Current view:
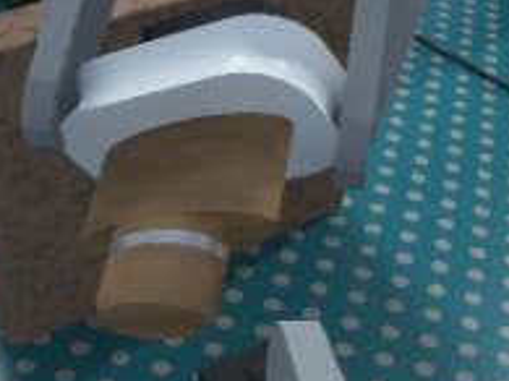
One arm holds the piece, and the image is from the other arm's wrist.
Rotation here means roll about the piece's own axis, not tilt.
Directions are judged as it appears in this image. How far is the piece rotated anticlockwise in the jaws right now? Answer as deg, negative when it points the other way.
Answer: 31
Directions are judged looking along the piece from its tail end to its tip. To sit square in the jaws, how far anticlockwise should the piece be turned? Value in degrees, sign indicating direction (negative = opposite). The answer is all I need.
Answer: 31
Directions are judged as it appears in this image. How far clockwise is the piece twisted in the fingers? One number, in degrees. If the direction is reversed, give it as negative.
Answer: -31
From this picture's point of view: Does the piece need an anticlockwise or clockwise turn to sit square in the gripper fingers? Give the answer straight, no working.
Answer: clockwise
